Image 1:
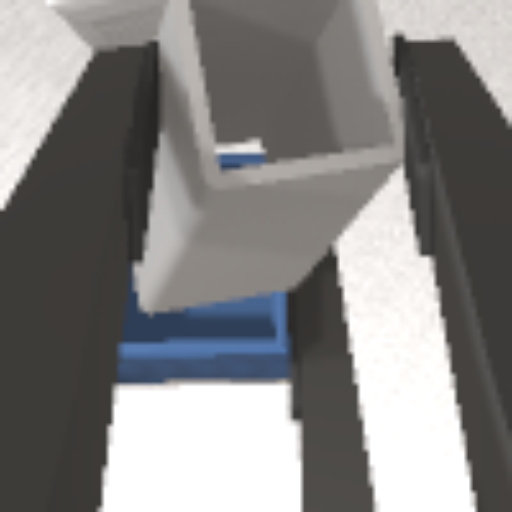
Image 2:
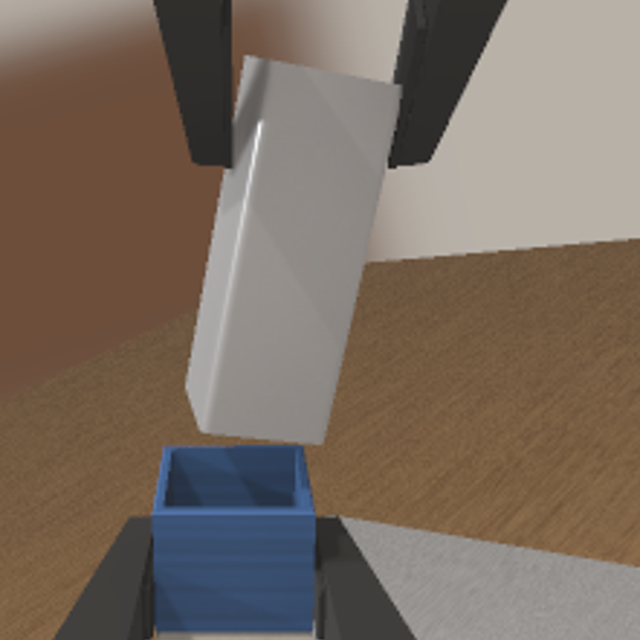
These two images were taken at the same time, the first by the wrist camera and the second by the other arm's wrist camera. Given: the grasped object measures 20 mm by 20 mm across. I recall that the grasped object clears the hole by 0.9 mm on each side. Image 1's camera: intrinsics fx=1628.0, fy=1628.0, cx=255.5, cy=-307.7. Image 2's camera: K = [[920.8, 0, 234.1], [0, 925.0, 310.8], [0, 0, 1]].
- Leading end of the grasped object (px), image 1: (207, 217)
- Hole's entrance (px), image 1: (188, 251)
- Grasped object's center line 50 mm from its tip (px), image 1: (280, 86)
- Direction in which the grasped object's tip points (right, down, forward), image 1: [-0.17, 0.52, 0.84]
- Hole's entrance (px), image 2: (233, 475)
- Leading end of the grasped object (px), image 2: (251, 413)
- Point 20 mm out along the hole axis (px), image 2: (233, 360)
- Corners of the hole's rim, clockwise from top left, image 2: (172, 448), (295, 448), (304, 507), (163, 507)
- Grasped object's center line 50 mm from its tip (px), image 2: (314, 104)
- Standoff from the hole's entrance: 10 mm
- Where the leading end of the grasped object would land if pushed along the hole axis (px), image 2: (251, 471)
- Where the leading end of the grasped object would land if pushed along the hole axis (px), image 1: (211, 237)

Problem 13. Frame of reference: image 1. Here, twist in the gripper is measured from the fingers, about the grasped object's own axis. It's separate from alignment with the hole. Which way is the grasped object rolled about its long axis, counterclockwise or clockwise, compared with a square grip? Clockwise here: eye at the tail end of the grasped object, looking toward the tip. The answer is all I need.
Counterclockwise

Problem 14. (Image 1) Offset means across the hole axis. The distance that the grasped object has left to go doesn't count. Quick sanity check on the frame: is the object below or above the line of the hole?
Above

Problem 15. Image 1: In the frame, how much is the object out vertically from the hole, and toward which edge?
2 mm, toward the top edge

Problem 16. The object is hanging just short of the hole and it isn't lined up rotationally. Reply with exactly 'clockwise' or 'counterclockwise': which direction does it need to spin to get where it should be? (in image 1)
clockwise

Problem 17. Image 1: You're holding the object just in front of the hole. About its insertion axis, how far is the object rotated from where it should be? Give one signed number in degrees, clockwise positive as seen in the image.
-10°

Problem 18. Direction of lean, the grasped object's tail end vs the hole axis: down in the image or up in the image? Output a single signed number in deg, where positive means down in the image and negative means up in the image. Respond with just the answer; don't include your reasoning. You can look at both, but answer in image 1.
-1

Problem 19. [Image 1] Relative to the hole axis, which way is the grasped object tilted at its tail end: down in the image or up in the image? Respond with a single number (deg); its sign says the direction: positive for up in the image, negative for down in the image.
1

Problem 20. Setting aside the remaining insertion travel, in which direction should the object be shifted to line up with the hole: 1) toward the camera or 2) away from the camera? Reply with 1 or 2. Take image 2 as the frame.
1

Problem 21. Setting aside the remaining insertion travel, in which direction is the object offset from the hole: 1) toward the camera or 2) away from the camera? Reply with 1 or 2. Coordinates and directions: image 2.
2
